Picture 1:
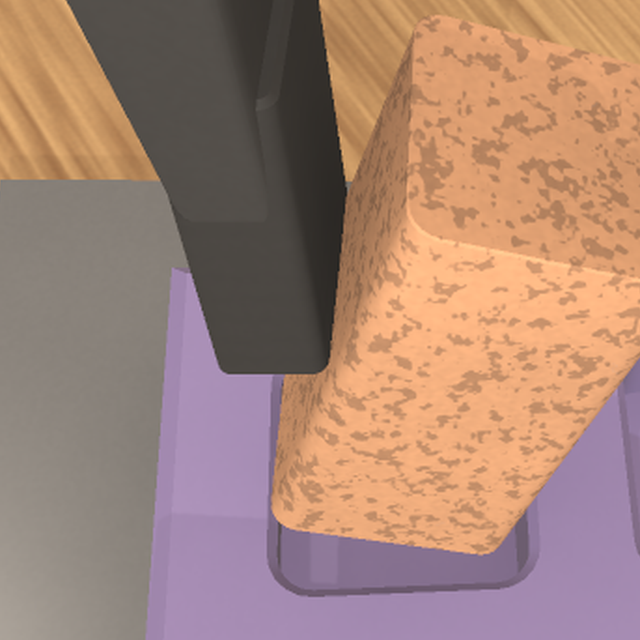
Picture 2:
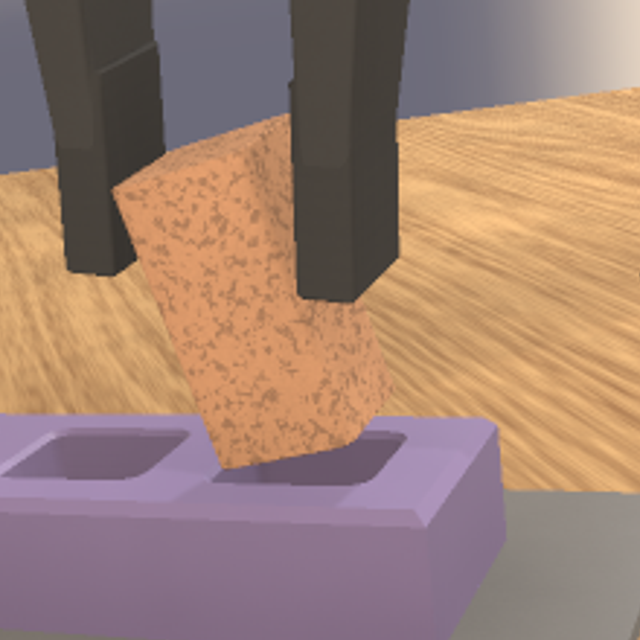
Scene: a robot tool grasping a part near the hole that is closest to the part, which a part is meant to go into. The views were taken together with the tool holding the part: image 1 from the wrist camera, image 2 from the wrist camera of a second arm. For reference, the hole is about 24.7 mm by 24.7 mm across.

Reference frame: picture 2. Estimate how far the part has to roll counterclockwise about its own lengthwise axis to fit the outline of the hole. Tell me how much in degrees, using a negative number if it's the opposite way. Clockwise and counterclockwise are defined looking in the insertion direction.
5

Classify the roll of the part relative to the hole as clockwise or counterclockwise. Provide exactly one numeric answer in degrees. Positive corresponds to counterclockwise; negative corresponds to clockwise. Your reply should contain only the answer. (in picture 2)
-5

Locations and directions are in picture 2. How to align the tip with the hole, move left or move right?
Left

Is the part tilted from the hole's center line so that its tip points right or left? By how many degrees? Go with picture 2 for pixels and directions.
15 deg right

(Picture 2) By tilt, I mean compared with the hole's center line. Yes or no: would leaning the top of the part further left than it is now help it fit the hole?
no

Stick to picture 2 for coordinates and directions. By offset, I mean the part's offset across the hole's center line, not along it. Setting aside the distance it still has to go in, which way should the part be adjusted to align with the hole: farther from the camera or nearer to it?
Farther

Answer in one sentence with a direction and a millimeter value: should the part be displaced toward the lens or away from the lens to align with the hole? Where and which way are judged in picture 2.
It should be displaced 1 mm away from the lens.

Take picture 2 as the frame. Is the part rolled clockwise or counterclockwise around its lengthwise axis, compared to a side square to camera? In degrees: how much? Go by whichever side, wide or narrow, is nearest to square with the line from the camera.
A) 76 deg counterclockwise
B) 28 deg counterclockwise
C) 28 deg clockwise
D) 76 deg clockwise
C
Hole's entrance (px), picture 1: [403, 462]
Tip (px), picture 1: [393, 437]
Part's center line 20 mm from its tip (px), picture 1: [454, 327]
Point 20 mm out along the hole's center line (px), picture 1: [413, 375]
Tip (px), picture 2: [309, 428]
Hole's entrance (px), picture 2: [306, 456]
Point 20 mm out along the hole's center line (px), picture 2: [293, 330]
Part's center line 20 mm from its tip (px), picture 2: [263, 308]
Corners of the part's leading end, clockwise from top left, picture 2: [272, 412], [400, 385], [351, 446], [216, 472]
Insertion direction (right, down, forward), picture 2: [0.12, 0.97, 0.19]
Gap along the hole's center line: 5 mm
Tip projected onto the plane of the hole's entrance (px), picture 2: [312, 458]
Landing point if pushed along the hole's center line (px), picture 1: [391, 456]
